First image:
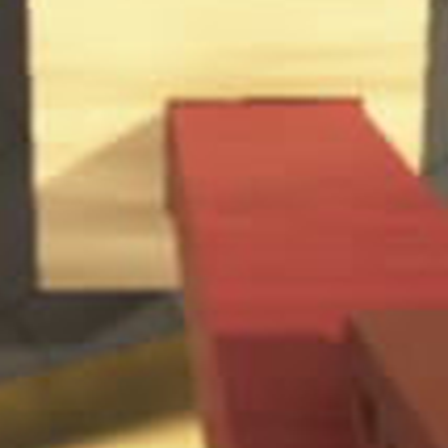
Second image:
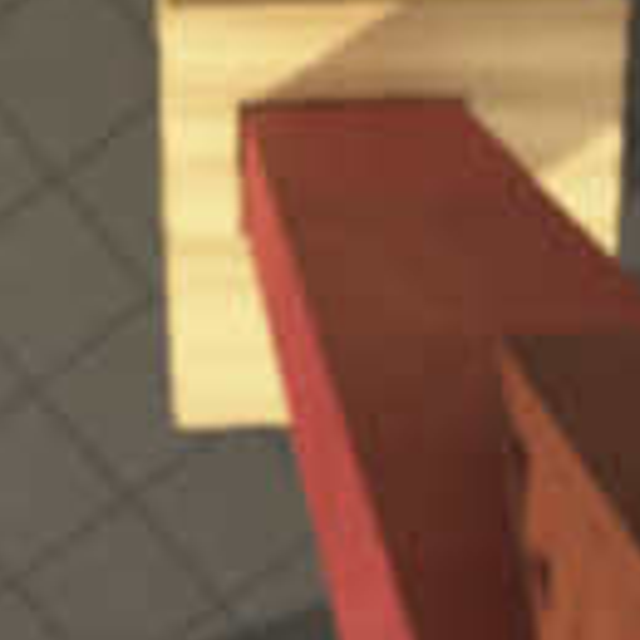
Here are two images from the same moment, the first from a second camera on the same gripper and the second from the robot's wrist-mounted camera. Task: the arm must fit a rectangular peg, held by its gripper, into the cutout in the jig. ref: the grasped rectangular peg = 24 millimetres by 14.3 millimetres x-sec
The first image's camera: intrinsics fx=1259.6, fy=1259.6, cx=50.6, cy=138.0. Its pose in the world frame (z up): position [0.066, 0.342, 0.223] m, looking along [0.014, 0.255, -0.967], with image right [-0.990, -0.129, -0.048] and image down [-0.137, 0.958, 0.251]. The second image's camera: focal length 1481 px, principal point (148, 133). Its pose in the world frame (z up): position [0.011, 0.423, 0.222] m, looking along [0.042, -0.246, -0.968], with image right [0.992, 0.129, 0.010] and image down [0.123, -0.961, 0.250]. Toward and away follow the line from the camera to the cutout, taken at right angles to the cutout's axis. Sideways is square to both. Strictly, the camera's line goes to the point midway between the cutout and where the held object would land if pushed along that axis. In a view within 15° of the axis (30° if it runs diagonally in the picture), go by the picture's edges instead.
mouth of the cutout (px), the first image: (262, 155)
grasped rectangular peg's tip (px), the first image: (263, 156)
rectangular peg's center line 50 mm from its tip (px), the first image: (325, 305)
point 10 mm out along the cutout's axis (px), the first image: (272, 177)
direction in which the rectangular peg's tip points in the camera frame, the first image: [0.05, -0.26, 0.96]
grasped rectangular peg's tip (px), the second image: (352, 167)
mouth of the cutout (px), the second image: (351, 166)
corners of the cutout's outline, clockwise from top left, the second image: (236, 101), (467, 94), (464, 230), (238, 237)
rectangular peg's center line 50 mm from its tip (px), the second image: (444, 337)
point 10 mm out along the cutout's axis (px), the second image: (365, 192)
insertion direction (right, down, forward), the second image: [-0.01, -0.25, 0.97]
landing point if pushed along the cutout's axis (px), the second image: (351, 166)
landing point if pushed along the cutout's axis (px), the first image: (262, 155)

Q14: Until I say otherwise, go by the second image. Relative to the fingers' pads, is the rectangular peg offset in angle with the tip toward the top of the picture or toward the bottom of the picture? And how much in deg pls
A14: 0°

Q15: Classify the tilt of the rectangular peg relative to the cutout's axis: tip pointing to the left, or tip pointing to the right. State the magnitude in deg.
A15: 0°

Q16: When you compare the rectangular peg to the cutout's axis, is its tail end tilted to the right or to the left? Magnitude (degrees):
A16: 0°
